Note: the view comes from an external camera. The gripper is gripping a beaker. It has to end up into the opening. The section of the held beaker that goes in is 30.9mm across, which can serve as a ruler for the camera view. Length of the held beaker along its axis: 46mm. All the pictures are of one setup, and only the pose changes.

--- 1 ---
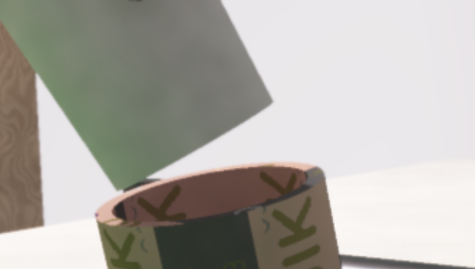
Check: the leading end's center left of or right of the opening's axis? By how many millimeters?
Left, 1 mm

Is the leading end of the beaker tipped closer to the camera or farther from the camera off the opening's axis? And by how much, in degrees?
Closer, 8 deg

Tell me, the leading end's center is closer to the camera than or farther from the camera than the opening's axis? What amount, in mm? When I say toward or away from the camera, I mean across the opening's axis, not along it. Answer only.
Closer, 2 mm

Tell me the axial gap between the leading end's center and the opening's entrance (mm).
9 mm

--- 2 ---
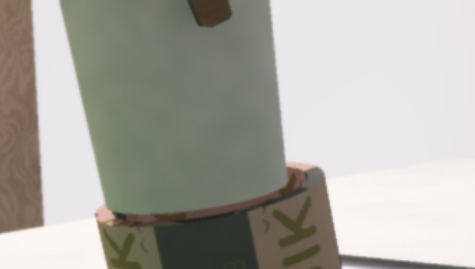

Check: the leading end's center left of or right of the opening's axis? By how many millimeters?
Left, 2 mm

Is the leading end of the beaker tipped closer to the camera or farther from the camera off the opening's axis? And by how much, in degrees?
Closer, 2 deg

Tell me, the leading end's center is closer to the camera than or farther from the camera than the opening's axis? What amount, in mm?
Closer, 6 mm

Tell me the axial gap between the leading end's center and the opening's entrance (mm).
2 mm

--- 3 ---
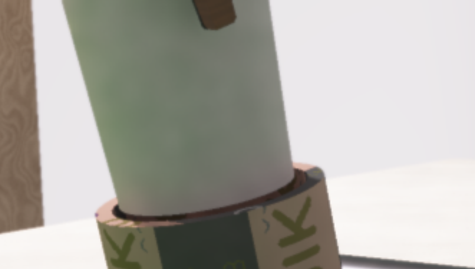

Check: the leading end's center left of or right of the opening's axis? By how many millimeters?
0 mm

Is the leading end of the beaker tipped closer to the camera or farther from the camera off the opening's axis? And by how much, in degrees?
0 deg

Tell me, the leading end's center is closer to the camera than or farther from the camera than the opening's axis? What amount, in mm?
Farther, 2 mm

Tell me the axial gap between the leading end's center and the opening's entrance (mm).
0 mm

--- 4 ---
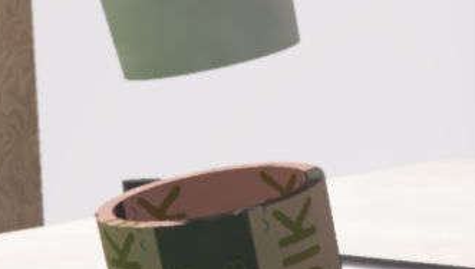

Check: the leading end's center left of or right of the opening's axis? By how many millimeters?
Right, 5 mm

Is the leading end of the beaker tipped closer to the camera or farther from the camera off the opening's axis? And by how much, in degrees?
Closer, 2 deg

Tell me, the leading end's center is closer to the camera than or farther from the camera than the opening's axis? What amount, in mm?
Farther, 4 mm

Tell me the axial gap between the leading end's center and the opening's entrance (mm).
22 mm
